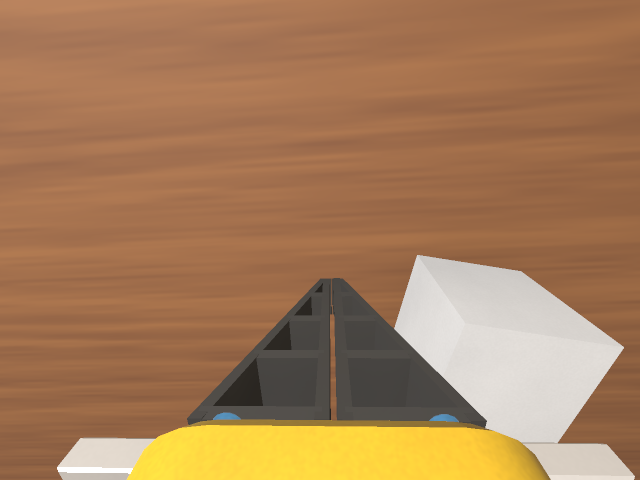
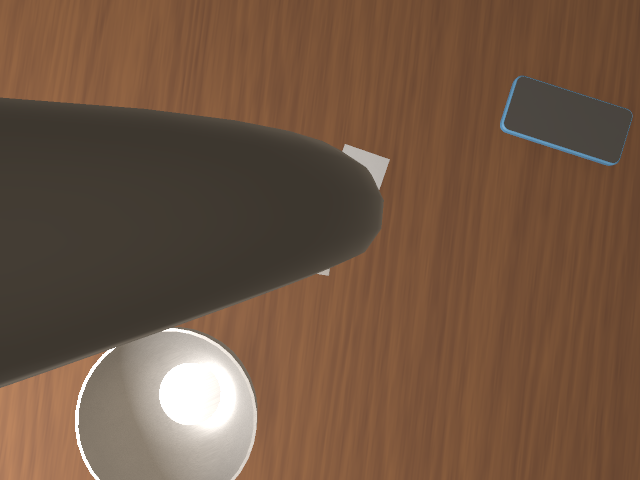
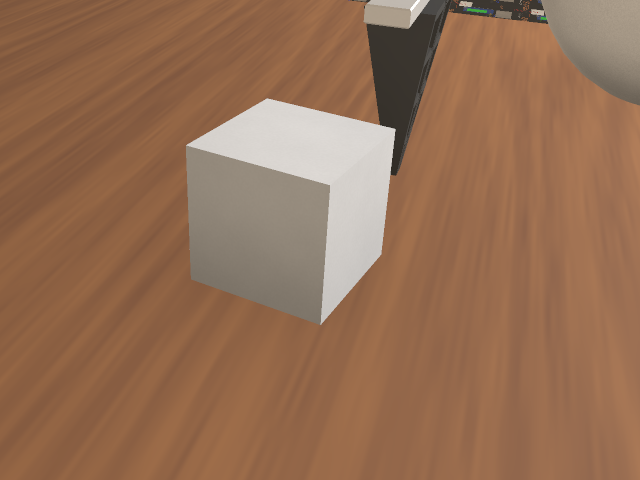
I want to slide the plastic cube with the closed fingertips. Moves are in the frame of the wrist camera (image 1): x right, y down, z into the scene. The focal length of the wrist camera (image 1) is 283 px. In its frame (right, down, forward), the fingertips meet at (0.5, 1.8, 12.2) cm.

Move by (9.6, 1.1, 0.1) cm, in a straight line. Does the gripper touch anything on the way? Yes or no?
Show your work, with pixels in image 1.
Path of the gripper's tip: (331, 282) to (551, 308)
Height above the table: 1.6 cm to 1.6 cm
After 2.2 cm, a finger hits the plastic cube at (449, 362).
Answer: Yes

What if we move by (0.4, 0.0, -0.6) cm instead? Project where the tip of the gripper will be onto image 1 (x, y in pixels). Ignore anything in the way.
(341, 284)

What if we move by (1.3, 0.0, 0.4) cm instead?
(360, 281)
